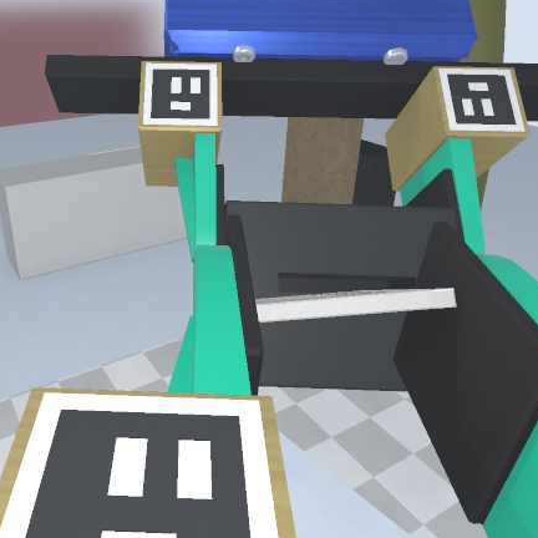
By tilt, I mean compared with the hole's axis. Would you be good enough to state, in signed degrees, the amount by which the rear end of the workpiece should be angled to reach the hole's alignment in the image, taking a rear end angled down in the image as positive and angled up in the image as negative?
-2°
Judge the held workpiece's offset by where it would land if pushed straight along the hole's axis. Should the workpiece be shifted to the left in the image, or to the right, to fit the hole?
It should be shifted to the right.
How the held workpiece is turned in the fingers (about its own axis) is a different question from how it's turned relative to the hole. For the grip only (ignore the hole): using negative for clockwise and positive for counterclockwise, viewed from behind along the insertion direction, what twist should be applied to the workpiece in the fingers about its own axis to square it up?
-7°
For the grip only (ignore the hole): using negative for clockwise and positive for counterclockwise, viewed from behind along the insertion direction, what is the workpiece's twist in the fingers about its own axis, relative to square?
7°
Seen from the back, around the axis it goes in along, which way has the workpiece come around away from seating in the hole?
Counterclockwise
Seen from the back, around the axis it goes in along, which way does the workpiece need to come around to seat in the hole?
Clockwise
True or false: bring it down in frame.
False
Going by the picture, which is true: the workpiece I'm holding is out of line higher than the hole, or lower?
lower
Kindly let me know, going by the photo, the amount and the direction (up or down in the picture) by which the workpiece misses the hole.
Down, 3 mm
